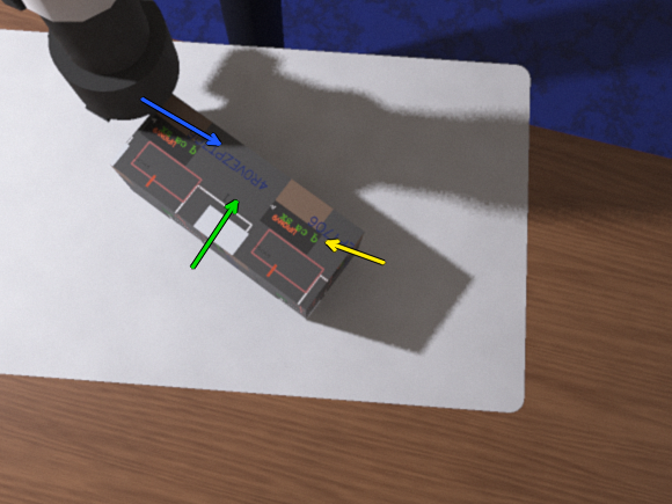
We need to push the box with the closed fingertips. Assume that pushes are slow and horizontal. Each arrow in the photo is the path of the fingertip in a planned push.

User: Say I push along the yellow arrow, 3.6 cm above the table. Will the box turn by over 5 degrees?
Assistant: No
